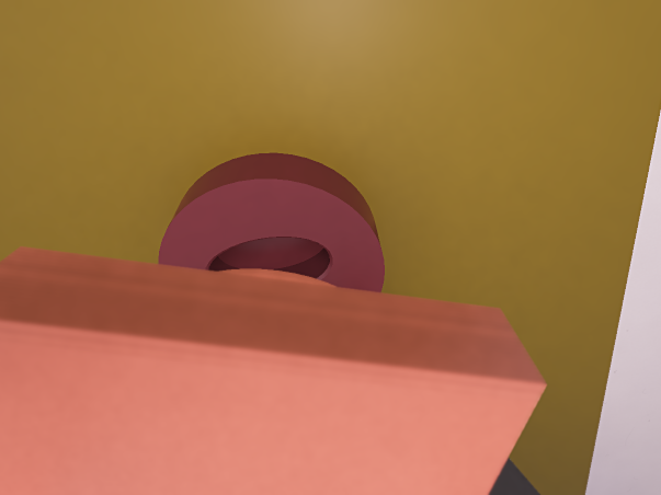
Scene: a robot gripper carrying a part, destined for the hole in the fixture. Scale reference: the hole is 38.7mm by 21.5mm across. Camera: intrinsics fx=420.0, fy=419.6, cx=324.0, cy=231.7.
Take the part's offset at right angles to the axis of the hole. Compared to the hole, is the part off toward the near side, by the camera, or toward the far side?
Toward the near side, 29.2 mm.

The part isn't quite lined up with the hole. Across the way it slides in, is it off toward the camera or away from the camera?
toward

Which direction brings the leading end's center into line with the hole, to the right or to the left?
left

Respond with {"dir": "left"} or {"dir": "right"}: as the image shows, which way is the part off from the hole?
{"dir": "right"}

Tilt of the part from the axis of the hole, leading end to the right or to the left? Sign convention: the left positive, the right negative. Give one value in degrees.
-2.8

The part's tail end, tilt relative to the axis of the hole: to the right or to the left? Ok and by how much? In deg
left, 2.8 deg

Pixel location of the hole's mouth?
[268, 269]

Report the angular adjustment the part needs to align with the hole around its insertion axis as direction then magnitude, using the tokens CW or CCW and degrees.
CCW 20.3

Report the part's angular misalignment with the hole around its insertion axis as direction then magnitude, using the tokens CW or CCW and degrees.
CW 20.3

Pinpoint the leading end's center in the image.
[274, 306]

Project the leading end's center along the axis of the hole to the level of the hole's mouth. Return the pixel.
[286, 187]

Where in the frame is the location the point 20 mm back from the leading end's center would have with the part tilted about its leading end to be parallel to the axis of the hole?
[265, 405]

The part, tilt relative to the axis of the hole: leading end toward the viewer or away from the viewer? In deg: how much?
away, 6.9 deg

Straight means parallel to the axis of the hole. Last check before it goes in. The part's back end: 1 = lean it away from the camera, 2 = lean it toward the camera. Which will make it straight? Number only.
1

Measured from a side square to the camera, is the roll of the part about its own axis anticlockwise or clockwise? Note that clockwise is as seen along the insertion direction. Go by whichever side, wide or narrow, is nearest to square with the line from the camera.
anticlockwise

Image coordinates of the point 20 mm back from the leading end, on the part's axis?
[259, 393]
